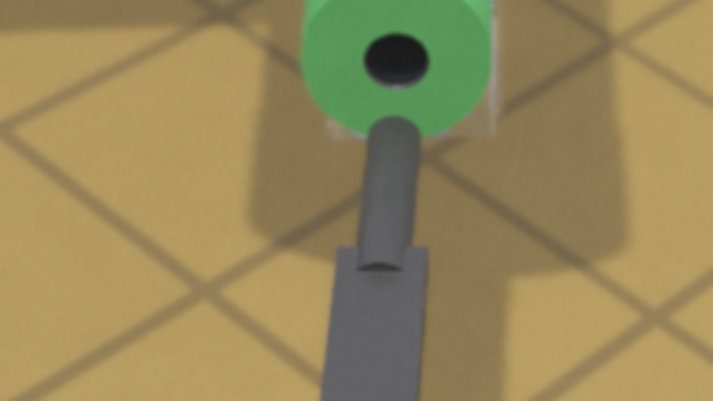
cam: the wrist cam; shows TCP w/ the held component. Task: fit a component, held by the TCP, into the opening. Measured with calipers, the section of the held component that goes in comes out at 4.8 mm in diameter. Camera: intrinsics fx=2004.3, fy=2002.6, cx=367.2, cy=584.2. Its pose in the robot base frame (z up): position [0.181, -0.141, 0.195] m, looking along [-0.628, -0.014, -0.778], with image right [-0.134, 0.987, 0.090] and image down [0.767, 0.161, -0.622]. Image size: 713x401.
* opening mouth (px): (396, 61)
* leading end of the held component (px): (394, 136)
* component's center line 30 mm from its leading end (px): (371, 382)
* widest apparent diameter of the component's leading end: 55 px
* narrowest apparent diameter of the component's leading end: 44 px
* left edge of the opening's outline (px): (366, 60)
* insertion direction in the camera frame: [0.03, -0.75, 0.66]
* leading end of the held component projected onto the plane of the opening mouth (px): (396, 82)
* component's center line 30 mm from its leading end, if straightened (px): (386, 372)

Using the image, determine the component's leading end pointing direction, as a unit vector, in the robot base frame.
[-1.00, -0.07, 0.00]

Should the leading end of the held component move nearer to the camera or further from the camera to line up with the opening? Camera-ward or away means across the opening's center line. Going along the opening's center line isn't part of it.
nearer

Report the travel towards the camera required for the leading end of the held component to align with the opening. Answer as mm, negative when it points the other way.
+2

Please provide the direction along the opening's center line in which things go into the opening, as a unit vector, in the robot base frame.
[-0.99, -0.10, -0.04]

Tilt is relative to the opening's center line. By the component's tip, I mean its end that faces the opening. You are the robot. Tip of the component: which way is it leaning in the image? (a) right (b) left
a

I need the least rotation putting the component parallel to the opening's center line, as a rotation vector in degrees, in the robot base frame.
[0, -2, 2]
